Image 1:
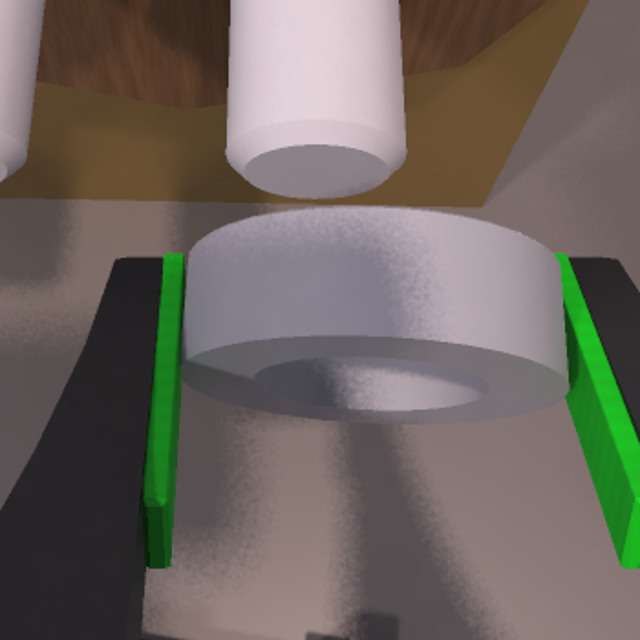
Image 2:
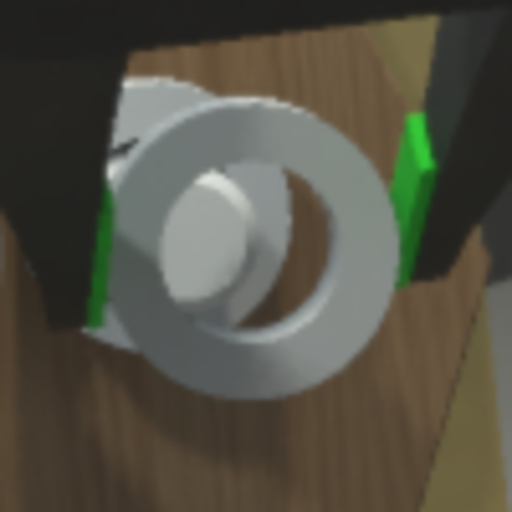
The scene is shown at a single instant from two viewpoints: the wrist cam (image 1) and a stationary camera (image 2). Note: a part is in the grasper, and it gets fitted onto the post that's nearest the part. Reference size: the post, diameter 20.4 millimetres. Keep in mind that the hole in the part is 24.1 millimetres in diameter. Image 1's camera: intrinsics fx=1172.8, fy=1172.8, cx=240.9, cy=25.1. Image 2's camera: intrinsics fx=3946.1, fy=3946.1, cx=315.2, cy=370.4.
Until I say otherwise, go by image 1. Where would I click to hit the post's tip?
[316, 173]
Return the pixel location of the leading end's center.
[371, 269]
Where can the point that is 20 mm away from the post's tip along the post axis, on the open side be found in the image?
[317, 352]
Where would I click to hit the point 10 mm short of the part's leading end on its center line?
[370, 363]
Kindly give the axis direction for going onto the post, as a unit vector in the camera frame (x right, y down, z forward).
[0.02, -0.88, 0.48]
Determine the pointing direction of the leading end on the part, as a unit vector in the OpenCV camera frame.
[0.06, -0.87, 0.49]
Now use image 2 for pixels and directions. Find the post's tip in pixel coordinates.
[188, 241]
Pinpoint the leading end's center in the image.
[241, 243]
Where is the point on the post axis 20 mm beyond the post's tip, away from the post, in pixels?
[208, 256]
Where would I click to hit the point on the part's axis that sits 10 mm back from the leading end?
[249, 250]
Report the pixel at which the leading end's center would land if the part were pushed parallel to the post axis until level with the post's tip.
[229, 235]
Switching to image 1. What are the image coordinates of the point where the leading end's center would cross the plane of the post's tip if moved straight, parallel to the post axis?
[368, 173]
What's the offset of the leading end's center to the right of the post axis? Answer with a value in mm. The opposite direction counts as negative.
6
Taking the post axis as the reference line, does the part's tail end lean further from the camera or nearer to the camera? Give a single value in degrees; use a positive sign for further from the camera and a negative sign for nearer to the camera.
-0.4
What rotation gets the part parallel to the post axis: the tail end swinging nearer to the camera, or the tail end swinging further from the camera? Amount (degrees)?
further, 0.4°
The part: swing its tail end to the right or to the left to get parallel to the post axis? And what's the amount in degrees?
right, 2.2°
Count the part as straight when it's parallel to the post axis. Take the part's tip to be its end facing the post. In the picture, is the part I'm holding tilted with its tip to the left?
No
